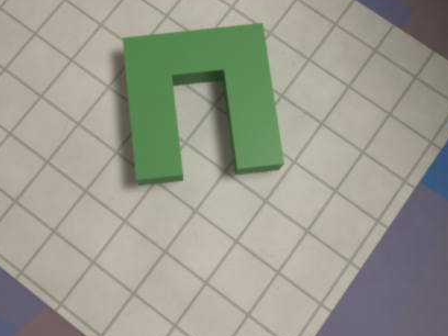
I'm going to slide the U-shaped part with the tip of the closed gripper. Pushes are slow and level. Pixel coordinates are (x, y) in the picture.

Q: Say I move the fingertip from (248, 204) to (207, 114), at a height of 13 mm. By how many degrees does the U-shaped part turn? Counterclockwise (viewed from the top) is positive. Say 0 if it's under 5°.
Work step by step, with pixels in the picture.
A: In the picture, it goes mostly up.
The center of mass is at (200, 96).
The push's line passes through the center of mass.
Pushing up, through the center of mass, slides it with almost no turn.
Answer: 0
